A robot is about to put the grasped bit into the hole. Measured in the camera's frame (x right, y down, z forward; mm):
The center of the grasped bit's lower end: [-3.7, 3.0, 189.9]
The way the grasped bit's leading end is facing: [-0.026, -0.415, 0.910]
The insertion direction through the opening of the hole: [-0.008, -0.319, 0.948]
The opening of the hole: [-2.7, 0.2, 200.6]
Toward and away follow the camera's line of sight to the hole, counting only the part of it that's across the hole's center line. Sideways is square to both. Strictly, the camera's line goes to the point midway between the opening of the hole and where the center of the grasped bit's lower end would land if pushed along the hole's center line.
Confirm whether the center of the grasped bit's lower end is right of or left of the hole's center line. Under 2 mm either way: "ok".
ok

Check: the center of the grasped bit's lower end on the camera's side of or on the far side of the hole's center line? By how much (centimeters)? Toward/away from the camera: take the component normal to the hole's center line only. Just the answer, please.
0.07 cm to the camera's side

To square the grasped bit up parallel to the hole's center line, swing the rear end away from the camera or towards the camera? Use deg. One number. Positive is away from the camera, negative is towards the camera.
-6

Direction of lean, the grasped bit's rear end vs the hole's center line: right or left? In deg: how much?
1° right
